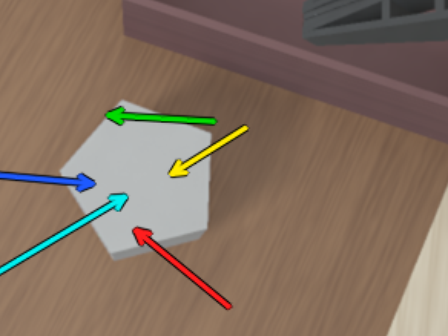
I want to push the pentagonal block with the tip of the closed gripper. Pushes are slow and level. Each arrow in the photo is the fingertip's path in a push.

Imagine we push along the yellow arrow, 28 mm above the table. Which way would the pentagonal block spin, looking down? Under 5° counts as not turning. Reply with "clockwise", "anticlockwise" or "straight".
straight
